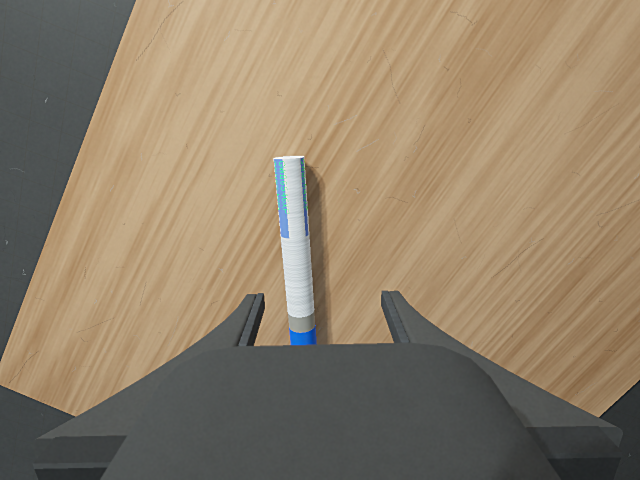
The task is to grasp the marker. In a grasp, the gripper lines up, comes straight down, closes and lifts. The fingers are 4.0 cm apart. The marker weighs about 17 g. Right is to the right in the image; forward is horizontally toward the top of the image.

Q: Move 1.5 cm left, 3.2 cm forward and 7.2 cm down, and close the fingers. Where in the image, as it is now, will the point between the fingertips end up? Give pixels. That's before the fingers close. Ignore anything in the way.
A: [292, 176]

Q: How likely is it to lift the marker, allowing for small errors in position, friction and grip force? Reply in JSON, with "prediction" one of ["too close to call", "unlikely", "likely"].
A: {"prediction": "too close to call"}
